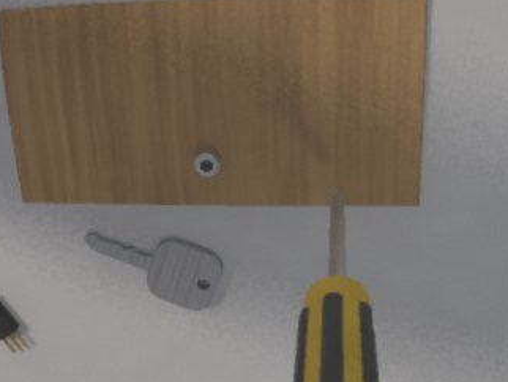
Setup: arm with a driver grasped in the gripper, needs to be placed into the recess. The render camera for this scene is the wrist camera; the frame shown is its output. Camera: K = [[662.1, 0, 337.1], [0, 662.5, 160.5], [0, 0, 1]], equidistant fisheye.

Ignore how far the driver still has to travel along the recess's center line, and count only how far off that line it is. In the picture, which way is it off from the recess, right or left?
right
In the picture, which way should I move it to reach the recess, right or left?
left
